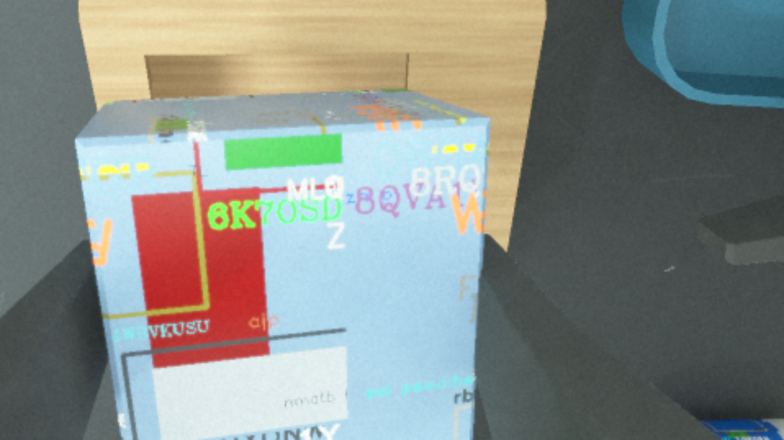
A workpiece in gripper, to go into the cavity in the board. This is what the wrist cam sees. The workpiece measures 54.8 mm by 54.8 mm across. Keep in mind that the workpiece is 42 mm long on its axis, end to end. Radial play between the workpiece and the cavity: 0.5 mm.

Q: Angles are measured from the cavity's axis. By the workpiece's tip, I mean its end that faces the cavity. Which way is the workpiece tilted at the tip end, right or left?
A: Left
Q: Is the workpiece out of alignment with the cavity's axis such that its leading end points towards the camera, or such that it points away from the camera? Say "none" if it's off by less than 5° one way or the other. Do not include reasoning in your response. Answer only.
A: Away
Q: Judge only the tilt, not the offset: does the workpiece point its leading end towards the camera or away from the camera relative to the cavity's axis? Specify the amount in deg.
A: Away, 15°
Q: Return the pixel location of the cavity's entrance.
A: [283, 173]
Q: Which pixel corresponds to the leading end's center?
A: [270, 234]
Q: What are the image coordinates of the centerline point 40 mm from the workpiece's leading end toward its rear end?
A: [302, 314]
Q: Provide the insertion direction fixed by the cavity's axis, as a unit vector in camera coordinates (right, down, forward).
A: [-0.06, -0.56, 0.82]
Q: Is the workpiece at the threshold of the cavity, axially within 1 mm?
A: No
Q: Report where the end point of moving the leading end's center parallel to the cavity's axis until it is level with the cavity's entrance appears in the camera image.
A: [274, 171]
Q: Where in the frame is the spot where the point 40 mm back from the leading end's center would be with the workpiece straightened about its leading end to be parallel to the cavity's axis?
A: [260, 371]
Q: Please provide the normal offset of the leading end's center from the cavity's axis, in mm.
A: 2.1 mm
